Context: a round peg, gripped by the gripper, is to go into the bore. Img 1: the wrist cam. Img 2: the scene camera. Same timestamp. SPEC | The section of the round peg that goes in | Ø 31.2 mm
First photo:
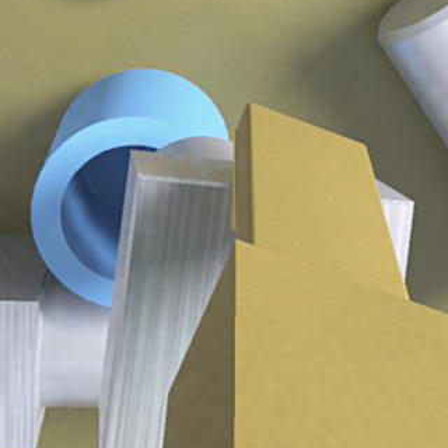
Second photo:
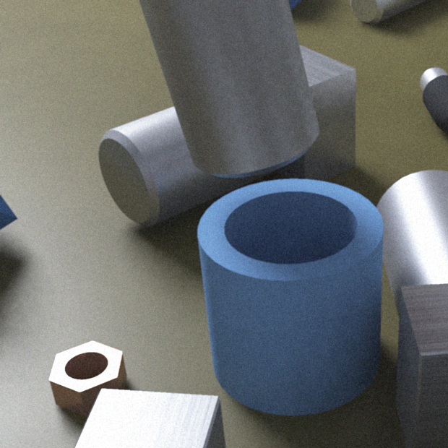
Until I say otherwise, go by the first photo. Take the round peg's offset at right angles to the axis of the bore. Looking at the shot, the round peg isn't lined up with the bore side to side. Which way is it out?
Right
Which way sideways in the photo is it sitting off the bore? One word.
right
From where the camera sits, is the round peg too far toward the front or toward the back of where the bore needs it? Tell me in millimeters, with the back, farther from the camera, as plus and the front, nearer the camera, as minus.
-6.7 mm
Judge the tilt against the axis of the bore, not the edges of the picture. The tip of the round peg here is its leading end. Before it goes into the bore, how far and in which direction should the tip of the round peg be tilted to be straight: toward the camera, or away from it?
11° toward the camera
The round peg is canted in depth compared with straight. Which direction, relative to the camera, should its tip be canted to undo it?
Toward the camera
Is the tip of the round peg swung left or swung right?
It's swung left.
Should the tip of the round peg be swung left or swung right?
It should be swung right.
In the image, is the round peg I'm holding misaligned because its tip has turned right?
No
